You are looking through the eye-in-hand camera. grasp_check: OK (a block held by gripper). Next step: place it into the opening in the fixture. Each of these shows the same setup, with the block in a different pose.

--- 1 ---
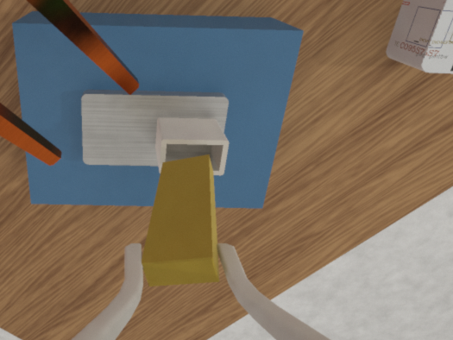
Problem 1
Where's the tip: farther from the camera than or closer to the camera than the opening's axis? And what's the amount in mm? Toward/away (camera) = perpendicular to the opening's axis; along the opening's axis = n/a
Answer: Closer, 2.0 mm

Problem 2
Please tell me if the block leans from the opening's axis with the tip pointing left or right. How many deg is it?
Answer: Right, 10°

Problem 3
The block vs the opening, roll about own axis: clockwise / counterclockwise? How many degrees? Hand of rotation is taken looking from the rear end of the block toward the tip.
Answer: Counterclockwise, 19°

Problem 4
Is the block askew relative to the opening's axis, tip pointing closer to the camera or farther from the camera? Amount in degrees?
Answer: Farther, 7°

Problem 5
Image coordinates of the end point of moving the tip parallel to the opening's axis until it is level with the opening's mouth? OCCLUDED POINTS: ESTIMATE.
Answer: (185, 157)

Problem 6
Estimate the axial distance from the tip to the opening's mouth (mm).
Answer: 10.3 mm

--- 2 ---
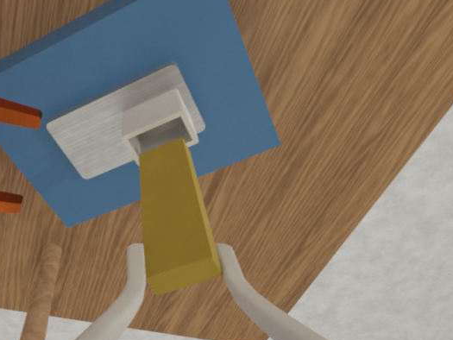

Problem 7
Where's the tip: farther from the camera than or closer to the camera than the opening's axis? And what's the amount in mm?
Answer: Farther, 3.2 mm

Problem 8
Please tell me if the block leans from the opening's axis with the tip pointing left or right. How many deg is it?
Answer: 0°

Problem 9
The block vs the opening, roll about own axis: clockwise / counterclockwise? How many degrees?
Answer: 0°

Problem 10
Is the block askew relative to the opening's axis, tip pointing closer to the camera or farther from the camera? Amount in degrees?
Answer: 0°

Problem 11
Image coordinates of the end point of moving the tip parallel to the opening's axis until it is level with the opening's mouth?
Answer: (162, 143)

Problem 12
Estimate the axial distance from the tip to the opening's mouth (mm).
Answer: 8.9 mm

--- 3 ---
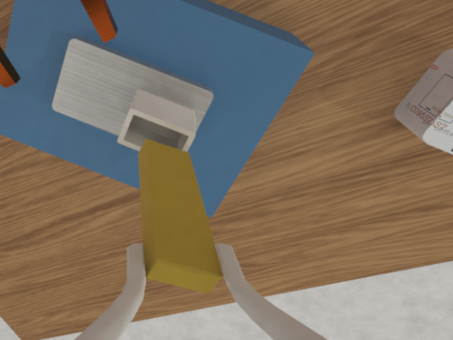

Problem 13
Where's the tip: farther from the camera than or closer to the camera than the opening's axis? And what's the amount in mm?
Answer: Farther, 5.9 mm

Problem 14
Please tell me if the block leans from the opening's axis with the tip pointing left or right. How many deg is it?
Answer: Left, 10°

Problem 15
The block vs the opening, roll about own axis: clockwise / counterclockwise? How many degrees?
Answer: Clockwise, 2°

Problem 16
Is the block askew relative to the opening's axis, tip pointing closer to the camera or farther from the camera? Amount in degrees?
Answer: Closer, 2°

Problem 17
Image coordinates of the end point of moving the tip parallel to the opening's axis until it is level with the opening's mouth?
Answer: (164, 148)

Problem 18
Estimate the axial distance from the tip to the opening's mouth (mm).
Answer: 4.9 mm

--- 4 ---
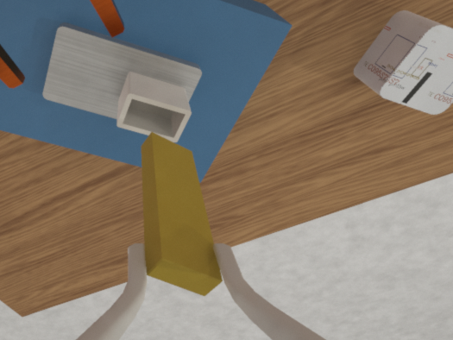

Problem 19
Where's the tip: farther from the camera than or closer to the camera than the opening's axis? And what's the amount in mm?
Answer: Farther, 7.8 mm

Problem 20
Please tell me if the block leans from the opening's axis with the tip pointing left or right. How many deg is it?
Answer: 0°

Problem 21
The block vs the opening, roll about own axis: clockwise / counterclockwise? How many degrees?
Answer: Clockwise, 12°

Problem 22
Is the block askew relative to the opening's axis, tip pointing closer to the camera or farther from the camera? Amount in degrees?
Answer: 0°

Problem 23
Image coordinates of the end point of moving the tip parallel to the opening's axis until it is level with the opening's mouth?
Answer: (163, 128)

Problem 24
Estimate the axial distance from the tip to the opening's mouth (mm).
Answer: 19.9 mm

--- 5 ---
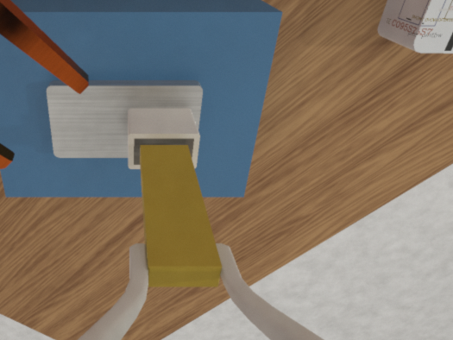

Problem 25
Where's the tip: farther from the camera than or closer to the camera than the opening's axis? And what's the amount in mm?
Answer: 0.0 mm

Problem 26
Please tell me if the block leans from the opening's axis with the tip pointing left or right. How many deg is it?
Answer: 0°

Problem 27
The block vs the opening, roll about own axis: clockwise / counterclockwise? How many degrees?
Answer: 0°

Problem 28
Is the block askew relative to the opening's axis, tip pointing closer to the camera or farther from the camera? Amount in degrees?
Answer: 0°

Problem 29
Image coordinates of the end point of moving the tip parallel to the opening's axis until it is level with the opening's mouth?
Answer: (163, 151)

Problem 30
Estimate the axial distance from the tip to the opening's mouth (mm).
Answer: 1.1 mm

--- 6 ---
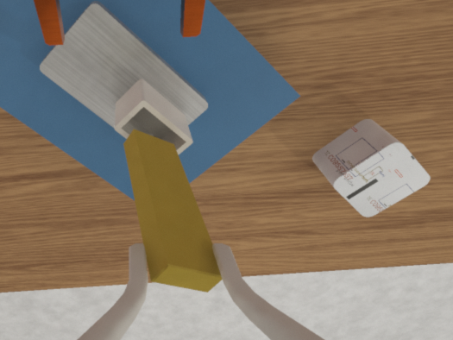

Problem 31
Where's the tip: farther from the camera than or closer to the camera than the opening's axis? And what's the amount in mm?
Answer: Farther, 2.5 mm

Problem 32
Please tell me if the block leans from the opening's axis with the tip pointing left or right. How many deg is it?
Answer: Left, 7°

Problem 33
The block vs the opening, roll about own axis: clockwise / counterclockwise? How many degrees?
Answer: Counterclockwise, 13°

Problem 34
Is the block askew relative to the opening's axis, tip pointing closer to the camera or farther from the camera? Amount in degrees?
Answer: Closer, 7°

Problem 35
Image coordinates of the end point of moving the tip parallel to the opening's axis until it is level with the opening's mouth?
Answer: (148, 139)

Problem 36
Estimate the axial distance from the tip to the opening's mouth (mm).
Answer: 4.0 mm

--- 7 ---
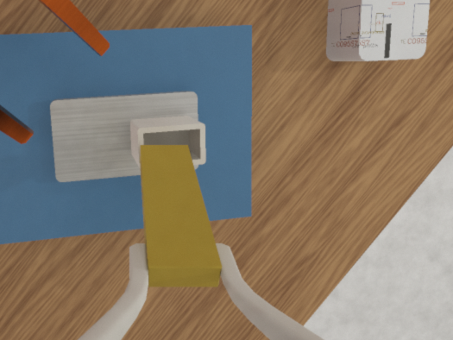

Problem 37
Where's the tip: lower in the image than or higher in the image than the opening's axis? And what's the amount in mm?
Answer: Lower, 2.7 mm

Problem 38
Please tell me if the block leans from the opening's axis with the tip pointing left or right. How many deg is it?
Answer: Right, 7°

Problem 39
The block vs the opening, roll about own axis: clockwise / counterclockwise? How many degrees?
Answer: Clockwise, 1°

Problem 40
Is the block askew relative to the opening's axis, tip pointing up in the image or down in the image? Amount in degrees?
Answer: Up, 20°

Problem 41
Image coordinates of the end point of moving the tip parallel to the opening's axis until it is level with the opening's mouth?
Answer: (162, 151)

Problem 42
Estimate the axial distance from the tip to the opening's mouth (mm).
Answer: 3.6 mm

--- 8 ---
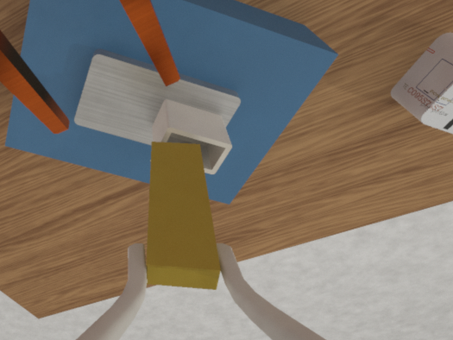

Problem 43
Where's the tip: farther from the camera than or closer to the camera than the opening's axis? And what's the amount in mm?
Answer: Closer, 6.9 mm

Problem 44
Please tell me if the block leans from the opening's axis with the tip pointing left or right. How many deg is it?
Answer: Right, 3°

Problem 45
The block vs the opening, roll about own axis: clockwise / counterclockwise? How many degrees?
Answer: Counterclockwise, 18°

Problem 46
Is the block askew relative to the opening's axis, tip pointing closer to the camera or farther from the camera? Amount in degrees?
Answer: Farther, 4°

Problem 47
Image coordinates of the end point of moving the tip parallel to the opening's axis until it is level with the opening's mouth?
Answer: (174, 145)

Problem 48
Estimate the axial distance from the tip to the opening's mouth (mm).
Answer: 4.5 mm
